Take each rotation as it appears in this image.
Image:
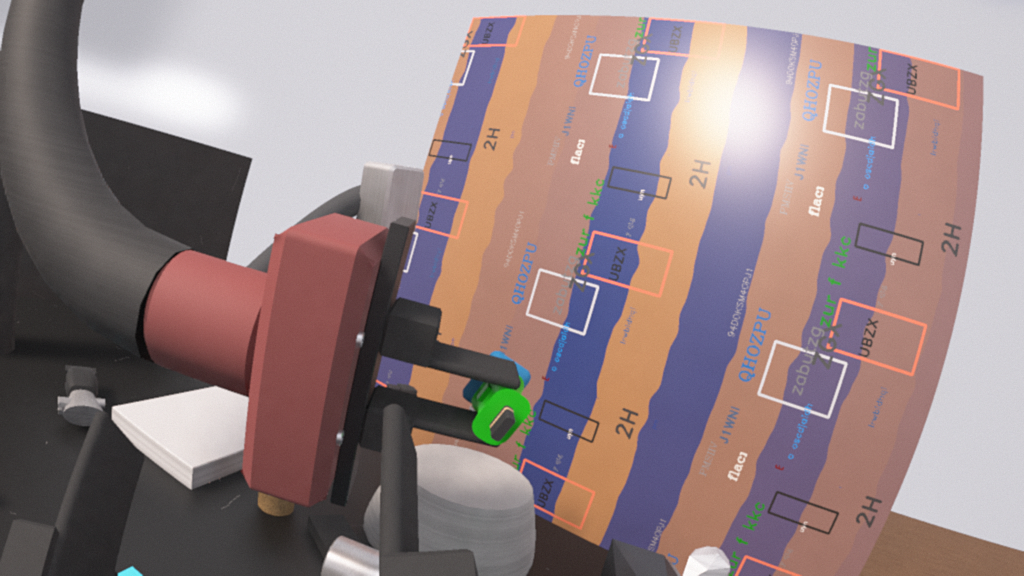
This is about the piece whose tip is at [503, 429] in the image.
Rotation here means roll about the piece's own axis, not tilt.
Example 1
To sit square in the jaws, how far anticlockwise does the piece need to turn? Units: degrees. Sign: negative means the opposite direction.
20

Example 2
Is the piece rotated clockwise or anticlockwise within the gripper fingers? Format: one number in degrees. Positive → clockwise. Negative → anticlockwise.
20
